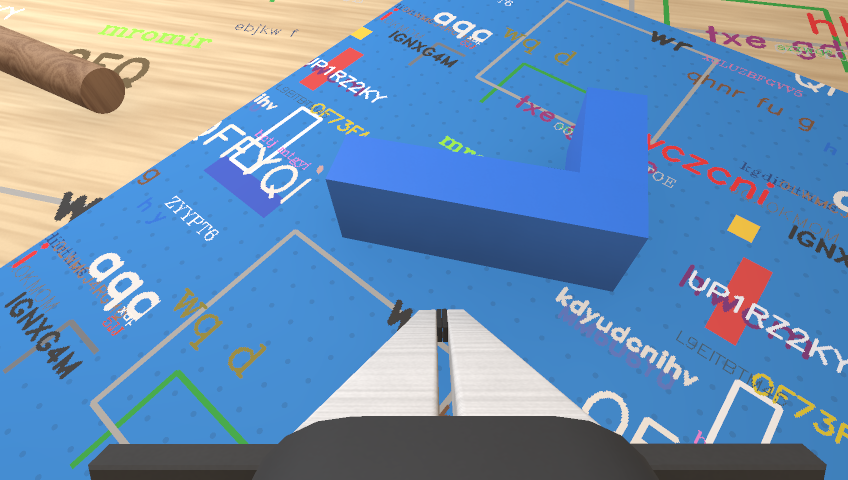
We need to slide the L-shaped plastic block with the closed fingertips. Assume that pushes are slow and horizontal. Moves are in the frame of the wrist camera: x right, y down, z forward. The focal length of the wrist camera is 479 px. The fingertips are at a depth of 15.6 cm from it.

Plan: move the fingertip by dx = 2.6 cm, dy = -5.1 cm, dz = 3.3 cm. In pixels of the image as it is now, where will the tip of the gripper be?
(504, 174)

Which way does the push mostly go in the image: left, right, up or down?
up

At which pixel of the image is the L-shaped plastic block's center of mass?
(518, 198)

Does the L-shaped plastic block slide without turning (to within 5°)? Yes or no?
No
